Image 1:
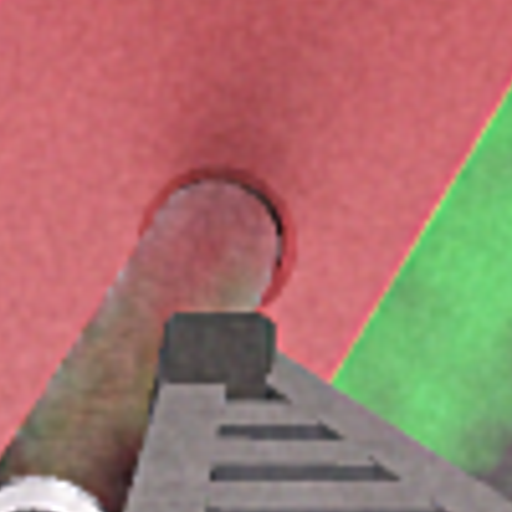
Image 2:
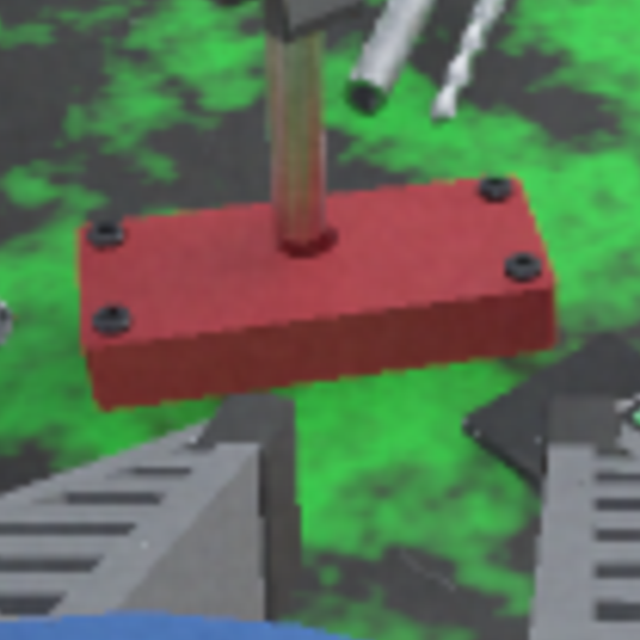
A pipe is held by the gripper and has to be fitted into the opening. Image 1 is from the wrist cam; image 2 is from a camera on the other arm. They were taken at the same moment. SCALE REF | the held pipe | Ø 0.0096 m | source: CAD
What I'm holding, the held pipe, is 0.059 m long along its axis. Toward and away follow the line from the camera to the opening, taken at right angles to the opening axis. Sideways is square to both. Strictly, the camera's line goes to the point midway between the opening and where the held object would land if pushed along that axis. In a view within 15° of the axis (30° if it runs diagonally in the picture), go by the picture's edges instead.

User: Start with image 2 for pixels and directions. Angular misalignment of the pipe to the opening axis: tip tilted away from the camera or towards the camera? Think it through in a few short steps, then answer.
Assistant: If it were straight, the pipe would be seen about 54° from end-on
It's seen about 52° from end-on
Its rear end leans 54 - 52 = 2° towards the camera, so its tip points away from the camera
=> Away

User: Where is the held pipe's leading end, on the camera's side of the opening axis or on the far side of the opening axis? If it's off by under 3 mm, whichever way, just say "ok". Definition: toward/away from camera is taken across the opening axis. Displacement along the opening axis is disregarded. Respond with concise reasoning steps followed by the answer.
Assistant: Image 2: tip at x=300, y=225, opening at x=305, y=238
Image 1: tip at x=214, y=245, opening at x=217, y=244
Let g be the gap along the axis, d the offset away from image 2's camera, and s the offset to the right in image 2
s ≈ -0.7 mm
In image 2 it looks 2.4 mm out along the axis: 0.8 g + 0.59 d = 2.4
In image 1 it looks -0.2 mm across the axis (right is positive): 0.98 d - 0.22 s = -0.2
Solving: g = 3.3 mm, d = -0.4 mm
=> ok

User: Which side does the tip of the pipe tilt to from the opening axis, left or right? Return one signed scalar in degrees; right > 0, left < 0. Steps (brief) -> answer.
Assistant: Tip at x=300, y=225
30 mm back along its center line: x=295, y=85
If it were straight, that would be at x=285, y=83
The difference has a component of 9.3 px right
At about 5.93 px/mm, that's 9.3 / 5.93 = 1.6 mm
Its rear end leans asin(1.6 / 30) = 3° that way, so its tip points left
=> -3

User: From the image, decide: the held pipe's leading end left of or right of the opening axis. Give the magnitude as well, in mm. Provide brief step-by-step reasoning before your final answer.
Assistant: Tip at x=300, y=225, opening at x=305, y=238
Gap along the axis ≈ 3.3 mm
Pushed straight in, it lands at x=301, y=240
Its miss has a component of 3.9 px left
Scale that way ≈ 5.52 px/mm
Offset = 3.9 / 5.52 = 0.7 mm
=> 0.7 mm left

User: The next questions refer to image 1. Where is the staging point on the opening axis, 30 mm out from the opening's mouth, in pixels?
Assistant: x=172, y=365

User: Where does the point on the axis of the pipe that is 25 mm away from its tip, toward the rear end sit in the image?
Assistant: x=154, y=354

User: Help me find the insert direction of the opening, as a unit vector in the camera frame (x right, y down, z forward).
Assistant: [0.08, -0.28, 0.96]

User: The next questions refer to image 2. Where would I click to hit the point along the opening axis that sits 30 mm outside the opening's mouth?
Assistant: x=291, y=97

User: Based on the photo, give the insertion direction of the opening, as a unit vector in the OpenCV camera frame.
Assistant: [-0.01, 0.75, 0.67]

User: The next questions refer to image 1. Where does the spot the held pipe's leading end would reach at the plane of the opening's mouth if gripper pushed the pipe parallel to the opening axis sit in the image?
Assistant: x=218, y=233
